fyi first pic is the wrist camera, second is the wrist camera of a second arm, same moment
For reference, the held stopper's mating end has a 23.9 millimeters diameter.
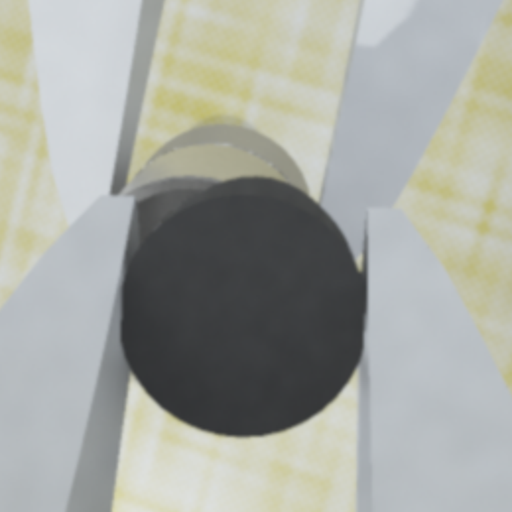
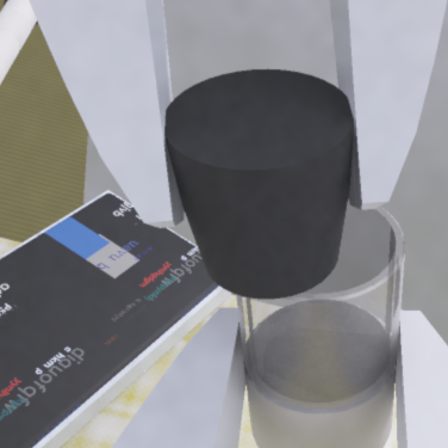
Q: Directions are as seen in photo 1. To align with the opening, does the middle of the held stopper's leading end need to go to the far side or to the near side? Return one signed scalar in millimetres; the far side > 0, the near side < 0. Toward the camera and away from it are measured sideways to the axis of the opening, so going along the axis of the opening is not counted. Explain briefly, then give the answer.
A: Photo 1: leading end at (254, 260), opening at (190, 289)
Photo 2: leading end at (271, 252), opening at (318, 240)
Let g be the gap along the axis, d the offset away from photo 1's camera, and s the offset to the right in photo 1
s ≈ 6.1 mm
In photo 1 it looks -5.9 mm out along the axis: 0.28 g + 0.96 d - 0.06 s = -5.9
In photo 2 it looks -1.7 mm out along the axis: 0.77 g + 0.63 d + 0.12 s = -1.7
Solving: g = 2.0 mm, d = -6.4 mm
So: +6.4
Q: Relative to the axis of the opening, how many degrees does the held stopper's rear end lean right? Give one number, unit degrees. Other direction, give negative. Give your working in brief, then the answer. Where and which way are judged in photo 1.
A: Leading end at (254, 260)
20 mm back along its center line: (245, 307)
If it were straight, that would be at (242, 307)
The difference has a component of 3.2 px right
At about 9.66 px/mm, that's 3.2 / 9.66 = 0.3 mm
Its rear end leans asin(0.3 / 20) = 1° that way, so its leading end points left
So: +1
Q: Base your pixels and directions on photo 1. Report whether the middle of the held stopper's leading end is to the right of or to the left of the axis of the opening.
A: Right
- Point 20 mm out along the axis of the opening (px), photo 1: (169, 338)
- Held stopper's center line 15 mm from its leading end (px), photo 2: (264, 171)
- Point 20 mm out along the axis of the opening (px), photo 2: (316, 132)
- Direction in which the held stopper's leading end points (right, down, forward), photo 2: [-0.01, 0.75, 0.66]
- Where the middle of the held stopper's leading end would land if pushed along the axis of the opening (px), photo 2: (272, 262)
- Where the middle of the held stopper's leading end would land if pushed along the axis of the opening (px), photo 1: (255, 256)
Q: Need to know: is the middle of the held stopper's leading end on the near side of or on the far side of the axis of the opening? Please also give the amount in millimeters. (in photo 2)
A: Near side, 4.9 mm
